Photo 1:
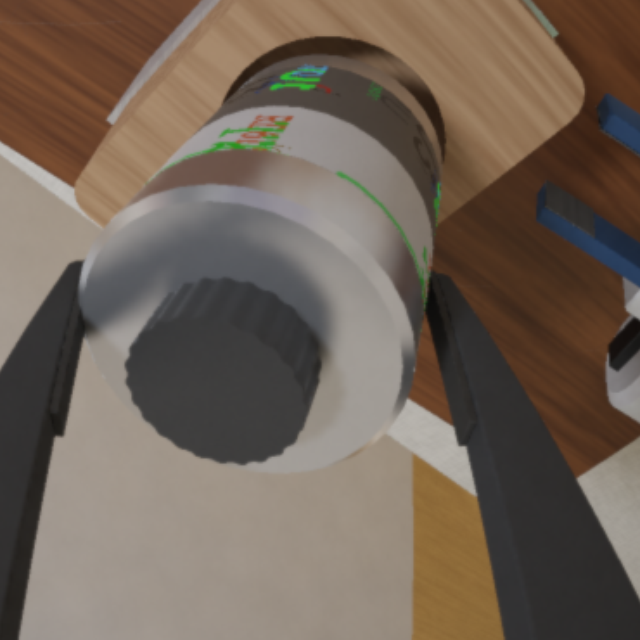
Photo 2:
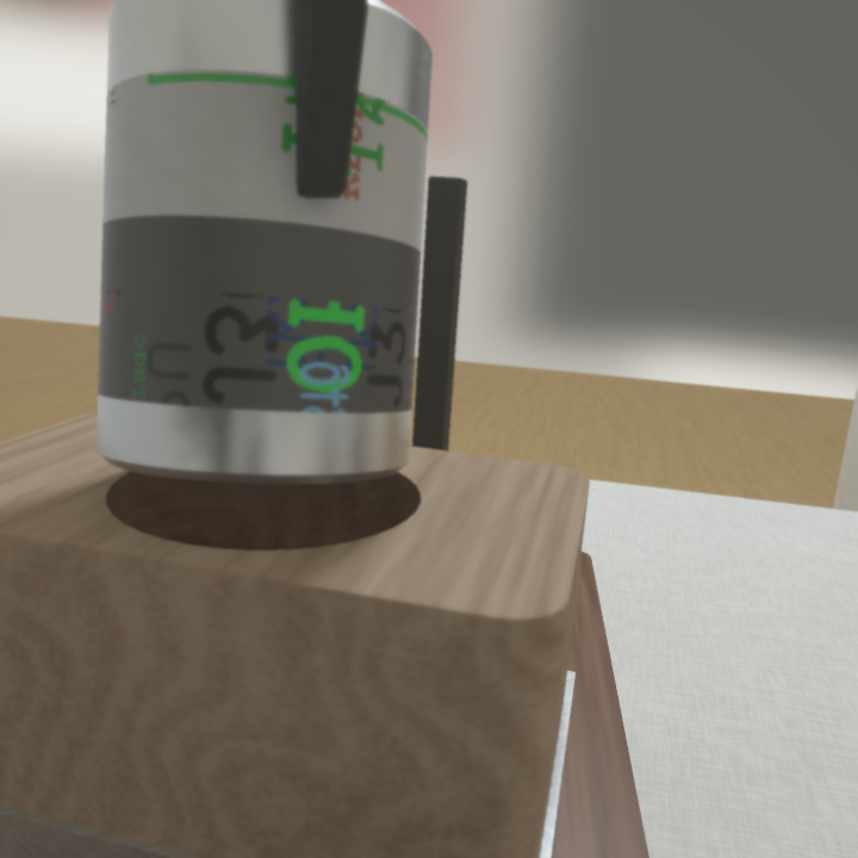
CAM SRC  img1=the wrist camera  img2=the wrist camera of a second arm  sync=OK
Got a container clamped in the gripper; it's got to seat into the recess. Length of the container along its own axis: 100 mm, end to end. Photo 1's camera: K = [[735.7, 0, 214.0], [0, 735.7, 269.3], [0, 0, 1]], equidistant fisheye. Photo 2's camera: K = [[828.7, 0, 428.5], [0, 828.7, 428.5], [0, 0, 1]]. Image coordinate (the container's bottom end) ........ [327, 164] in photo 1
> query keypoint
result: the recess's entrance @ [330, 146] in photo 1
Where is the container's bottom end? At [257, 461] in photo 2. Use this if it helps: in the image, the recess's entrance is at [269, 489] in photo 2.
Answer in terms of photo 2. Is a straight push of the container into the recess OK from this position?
No. Swing the container's tail end 10° toward the viewer, pivoting on its leading end. Shift the container 2 mm to the right. Then push it straight in.
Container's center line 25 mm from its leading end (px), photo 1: [308, 202]
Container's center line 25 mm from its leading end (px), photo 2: [263, 344]
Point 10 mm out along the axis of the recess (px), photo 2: [269, 445]
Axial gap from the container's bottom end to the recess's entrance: 6 mm
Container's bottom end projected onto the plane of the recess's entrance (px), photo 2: [257, 490]
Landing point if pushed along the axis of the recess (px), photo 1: [328, 154]
